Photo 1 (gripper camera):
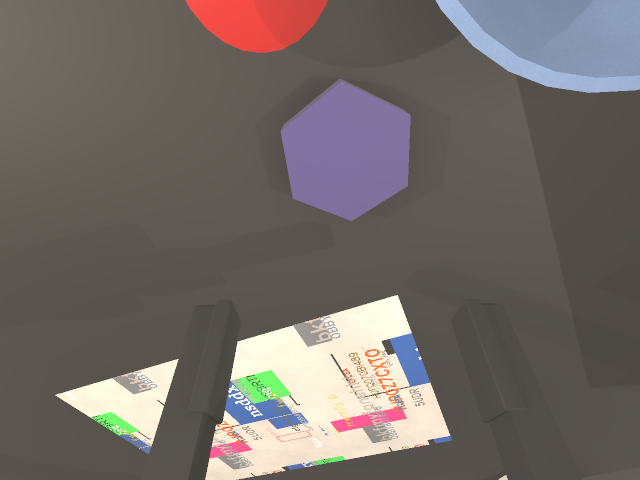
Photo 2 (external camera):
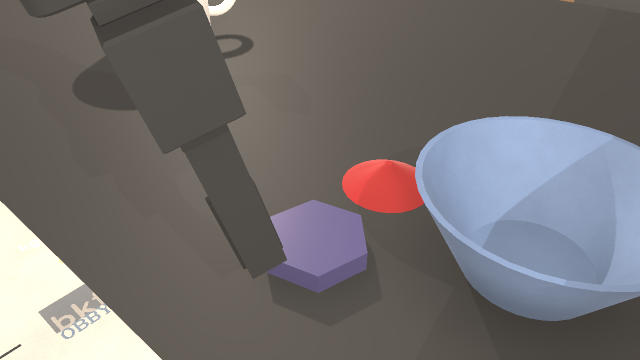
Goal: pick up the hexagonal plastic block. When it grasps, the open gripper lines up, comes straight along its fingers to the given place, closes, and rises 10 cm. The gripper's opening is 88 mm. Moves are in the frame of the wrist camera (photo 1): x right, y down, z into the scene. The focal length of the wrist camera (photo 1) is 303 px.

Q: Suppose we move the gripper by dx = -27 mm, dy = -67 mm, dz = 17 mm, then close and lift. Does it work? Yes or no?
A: No
